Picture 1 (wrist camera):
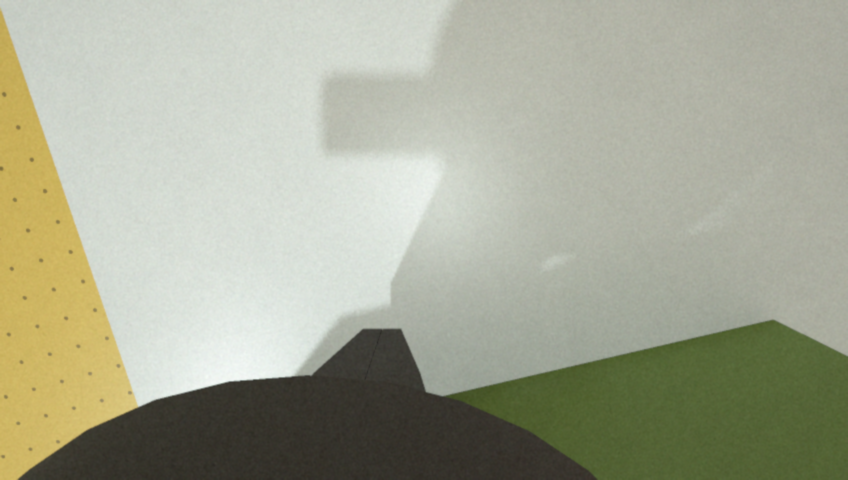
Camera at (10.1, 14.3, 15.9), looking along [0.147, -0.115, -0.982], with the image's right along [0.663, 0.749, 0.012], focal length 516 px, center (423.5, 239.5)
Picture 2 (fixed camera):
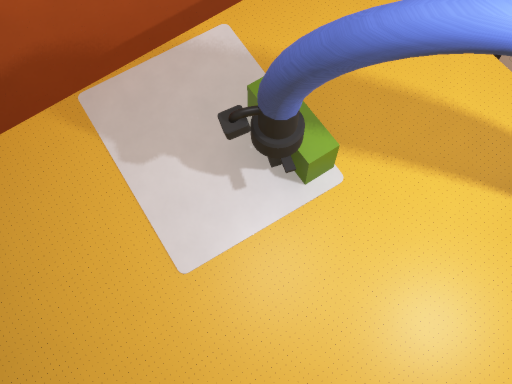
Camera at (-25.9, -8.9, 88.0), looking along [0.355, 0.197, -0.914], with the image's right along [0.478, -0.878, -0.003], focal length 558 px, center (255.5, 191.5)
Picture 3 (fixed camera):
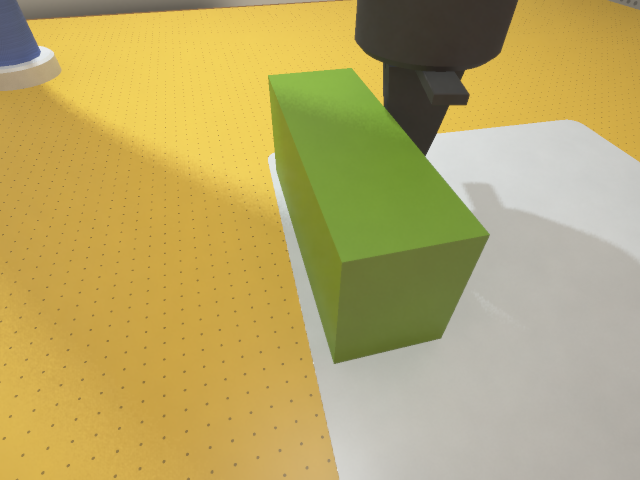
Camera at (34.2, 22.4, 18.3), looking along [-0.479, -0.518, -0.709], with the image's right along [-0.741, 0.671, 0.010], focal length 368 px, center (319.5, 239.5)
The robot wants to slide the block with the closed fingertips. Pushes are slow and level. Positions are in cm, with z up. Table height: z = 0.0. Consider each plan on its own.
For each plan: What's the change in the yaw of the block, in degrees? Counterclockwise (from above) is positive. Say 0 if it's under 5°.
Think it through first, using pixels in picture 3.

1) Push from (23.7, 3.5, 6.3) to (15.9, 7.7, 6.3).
Center of mass: (344, 191)
Path: (240, 137) to (372, 122)
Looking along the push, its line passes 4.1 cm left of the center of mass.
Pushing on the left turns it clockwise.
Answer: -40

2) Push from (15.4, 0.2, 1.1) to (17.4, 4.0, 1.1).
Center of mass: (344, 191)
Path: (307, 144) to (319, 171)
Looking along the push, its line passes 0.1 cm left of the center of mass.
That leaves almost no lever to turn it.
Answer: 0

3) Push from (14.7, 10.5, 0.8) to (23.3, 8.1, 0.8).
Center of mass: (344, 191)
Path: (403, 198) to (295, 234)
Looking along the push, its line passes 0.9 cm right of the center of mass.
Pushing on the right turns it counterclockwise.
Answer: 33

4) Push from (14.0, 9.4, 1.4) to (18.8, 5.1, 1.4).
Center of mass: (344, 191)
Path: (398, 181) to (315, 181)
Looking along the push, its line passes 4.6 cm right of the center of mass.
Pushing on the right turns it counterclockwise.
Answer: 33

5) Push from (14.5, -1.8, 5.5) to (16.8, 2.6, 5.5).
Center of mass: (344, 191)
Path: (299, 85) to (313, 111)
Looking along the push, its line passes 0.1 cm right of the center of mass.
That leaves almost no lever to turn it.
Answer: 0
